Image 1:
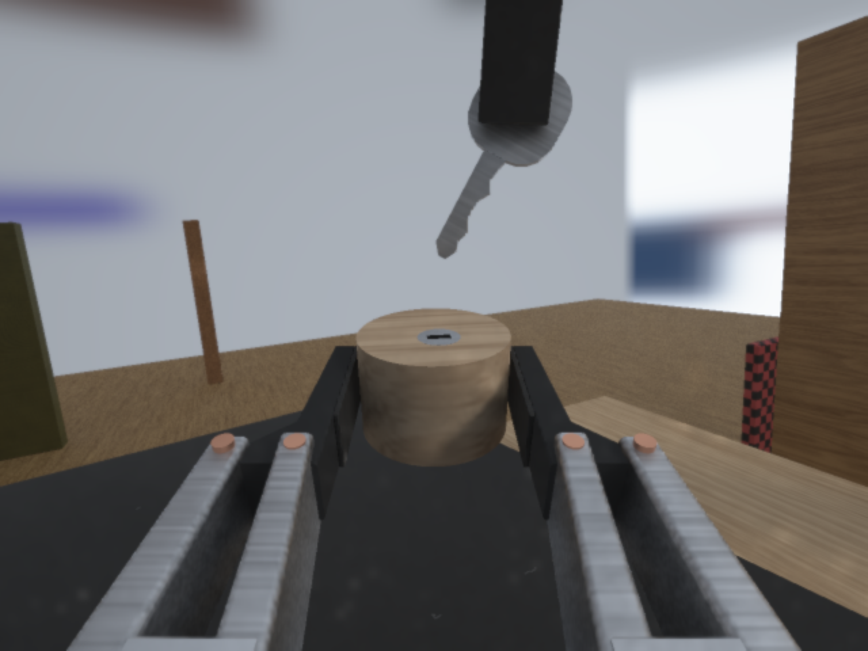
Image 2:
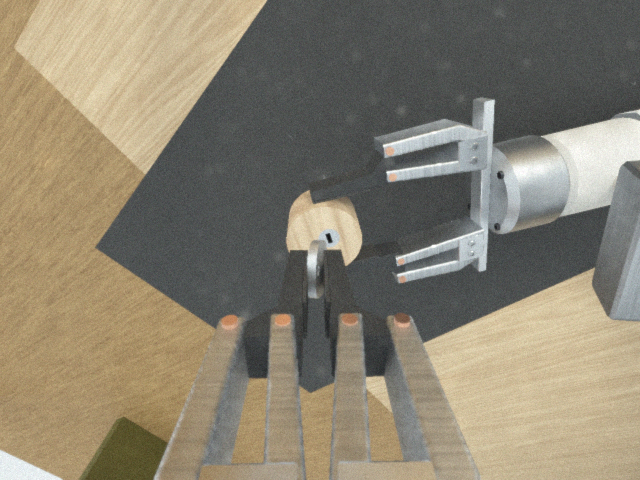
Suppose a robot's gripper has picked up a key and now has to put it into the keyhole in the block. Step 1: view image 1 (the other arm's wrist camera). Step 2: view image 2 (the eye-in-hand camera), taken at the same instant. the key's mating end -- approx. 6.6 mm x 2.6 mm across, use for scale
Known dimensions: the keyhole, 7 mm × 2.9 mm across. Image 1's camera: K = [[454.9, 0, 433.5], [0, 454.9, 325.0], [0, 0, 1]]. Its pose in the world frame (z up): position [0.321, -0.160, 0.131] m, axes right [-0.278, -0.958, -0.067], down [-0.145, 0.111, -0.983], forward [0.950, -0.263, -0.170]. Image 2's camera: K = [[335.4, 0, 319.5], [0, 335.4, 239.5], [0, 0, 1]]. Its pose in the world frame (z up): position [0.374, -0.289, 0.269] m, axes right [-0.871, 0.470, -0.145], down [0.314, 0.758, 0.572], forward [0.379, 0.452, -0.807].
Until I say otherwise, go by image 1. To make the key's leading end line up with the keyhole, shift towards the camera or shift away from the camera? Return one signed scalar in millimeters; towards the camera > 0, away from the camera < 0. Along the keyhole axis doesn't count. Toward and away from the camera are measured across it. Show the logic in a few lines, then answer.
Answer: Image 1: tip at [441, 257], keyhole at [439, 336]
Image 2: tip at [332, 258], keyhole at [329, 238]
Let g be the gap along the axis, d the offset away from image 1's camera, and s the offset to the right in image 1
s ≈ 0.9 mm
In image 1 it looks 21.5 mm out along the axis: 0.93 g + 0.38 d = 21.5
In image 2 it looks 0.8 mm across the axis (right is positive): -1.0 d - 0.08 s = 0.8
Solving: g = 23.5 mm, d = -0.9 mm
=> -0.9

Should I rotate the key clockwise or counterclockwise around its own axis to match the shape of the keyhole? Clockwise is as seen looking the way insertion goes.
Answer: Counterclockwise

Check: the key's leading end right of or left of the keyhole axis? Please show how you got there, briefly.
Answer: Tip at [441, 257], keyhole at [439, 336]
Gap along the axis ≈ 23.6 mm
Pushed straight in, it lands at [442, 338]
Its miss has a component of 3.2 px right
Scale that way ≈ 3.45 px/mm
Offset = 3.2 / 3.45 = 0.9 mm
=> Right

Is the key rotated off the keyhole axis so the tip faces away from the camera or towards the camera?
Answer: Towards
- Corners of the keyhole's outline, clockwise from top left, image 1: [426, 335], [450, 334], [451, 338], [427, 339]
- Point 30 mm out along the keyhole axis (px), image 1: [438, 233]
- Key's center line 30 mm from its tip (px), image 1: [497, 153]
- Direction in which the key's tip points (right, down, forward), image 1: [-0.47, 0.86, 0.19]
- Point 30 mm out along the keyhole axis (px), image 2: [332, 266]
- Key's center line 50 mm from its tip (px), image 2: [312, 271]
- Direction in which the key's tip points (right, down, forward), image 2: [0.19, -0.05, 0.98]
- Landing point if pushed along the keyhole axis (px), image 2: [330, 236]

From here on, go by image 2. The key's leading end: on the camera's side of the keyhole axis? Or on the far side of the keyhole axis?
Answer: Camera's side

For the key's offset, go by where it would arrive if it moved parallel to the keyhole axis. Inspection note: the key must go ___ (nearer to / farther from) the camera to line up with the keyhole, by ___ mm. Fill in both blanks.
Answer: Farther from, 1.0 mm
